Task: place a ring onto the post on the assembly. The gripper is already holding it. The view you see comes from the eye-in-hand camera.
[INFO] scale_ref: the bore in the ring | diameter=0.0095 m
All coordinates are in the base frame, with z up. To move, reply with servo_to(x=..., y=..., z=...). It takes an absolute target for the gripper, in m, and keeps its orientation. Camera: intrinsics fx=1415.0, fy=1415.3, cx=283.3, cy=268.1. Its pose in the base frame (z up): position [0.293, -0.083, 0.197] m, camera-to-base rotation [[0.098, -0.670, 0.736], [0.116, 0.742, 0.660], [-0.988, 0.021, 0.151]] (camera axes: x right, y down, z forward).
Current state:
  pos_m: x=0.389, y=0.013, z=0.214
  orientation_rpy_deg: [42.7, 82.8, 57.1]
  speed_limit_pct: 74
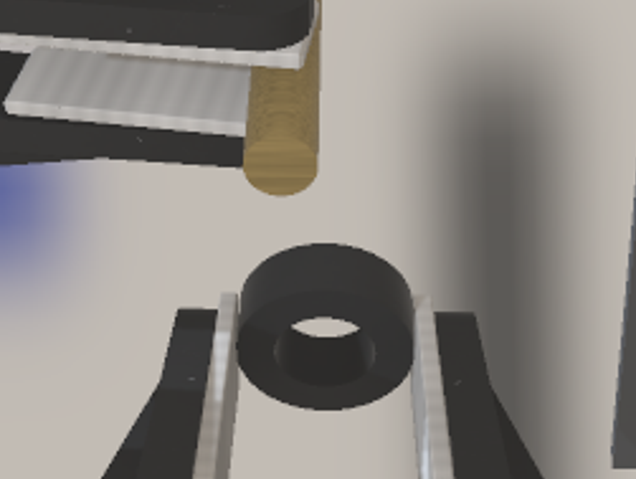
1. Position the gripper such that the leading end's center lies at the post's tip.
servo_to(x=0.389, y=-0.004, z=0.217)
